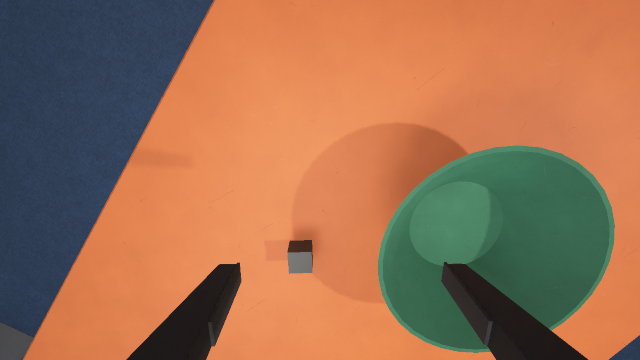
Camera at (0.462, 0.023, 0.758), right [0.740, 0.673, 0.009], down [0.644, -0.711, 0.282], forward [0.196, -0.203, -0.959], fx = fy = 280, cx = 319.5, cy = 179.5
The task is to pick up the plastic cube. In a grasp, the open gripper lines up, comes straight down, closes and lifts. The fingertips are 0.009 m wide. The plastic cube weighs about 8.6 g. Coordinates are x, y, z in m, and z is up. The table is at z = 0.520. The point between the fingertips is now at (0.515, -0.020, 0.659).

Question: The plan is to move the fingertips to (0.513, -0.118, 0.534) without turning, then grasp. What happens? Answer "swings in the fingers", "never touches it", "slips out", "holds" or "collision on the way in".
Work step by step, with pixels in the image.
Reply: Open fingertips: (208, 258) and (299, 257)
Their height above the table: 0.014 m
Way in: a finger hits the plastic cube at (300, 257).
Answer: collision on the way in

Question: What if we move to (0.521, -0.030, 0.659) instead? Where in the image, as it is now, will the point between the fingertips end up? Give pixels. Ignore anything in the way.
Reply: (335, 295)

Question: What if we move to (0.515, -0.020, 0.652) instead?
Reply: (340, 261)
